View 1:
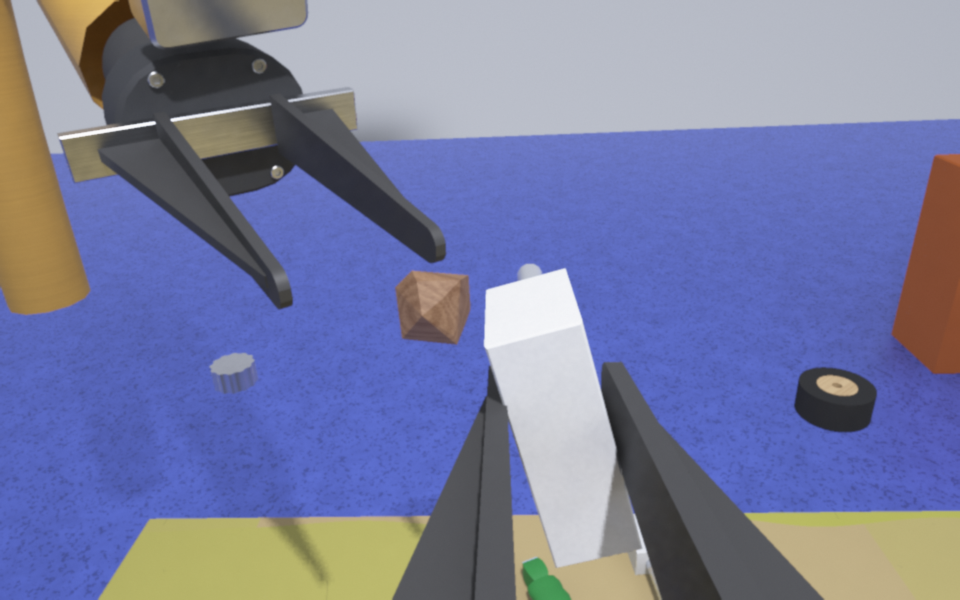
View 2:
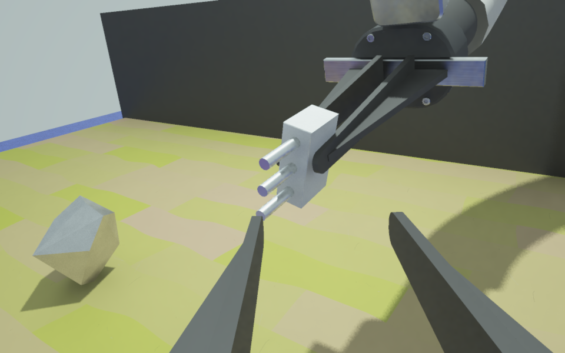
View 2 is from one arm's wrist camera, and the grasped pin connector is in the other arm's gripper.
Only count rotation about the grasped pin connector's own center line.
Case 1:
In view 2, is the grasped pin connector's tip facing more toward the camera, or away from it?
toward
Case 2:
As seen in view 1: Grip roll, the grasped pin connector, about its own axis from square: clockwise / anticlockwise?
anticlockwise
